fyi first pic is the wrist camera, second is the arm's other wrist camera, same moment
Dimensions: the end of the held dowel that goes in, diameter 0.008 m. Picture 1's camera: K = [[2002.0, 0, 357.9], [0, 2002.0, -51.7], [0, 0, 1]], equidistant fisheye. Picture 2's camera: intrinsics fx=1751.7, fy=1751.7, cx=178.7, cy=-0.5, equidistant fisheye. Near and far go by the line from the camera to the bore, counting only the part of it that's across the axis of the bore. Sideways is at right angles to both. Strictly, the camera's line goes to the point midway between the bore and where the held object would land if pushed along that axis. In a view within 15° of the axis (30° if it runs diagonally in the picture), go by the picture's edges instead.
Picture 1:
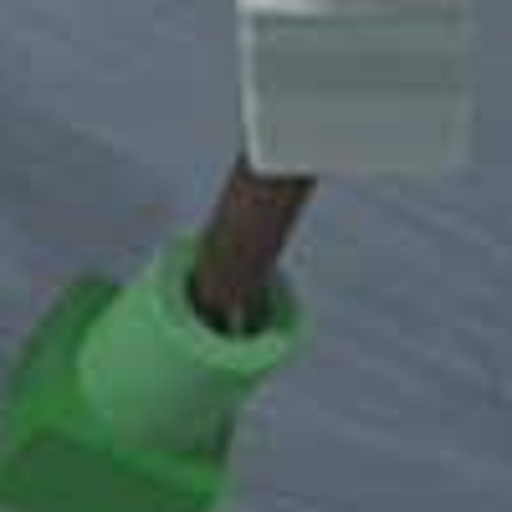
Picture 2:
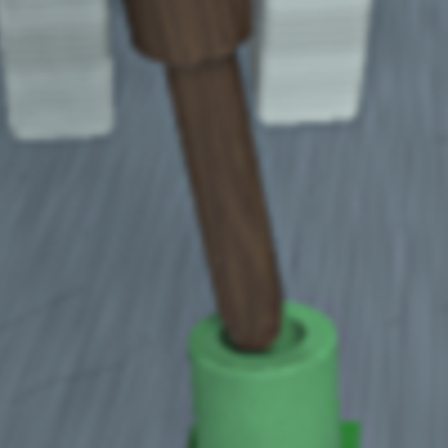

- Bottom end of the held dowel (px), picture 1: (221, 286)
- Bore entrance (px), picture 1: (228, 297)
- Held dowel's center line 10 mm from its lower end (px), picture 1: (251, 222)
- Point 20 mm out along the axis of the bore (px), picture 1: (321, 194)
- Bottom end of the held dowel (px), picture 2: (257, 334)
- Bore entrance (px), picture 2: (262, 334)
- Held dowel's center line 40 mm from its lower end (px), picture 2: (195, 37)
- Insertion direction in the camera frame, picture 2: [0.07, 0.95, 0.32]
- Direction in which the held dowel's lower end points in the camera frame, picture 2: [0.18, 0.86, 0.47]
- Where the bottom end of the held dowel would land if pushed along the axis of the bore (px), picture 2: (257, 339)
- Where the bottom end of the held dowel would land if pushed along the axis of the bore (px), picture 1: (218, 289)
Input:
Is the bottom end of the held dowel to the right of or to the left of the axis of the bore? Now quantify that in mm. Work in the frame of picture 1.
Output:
Left, 1 mm
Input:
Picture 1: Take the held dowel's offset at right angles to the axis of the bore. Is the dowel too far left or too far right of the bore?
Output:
left
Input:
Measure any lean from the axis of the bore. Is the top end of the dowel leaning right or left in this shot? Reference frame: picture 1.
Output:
Left.
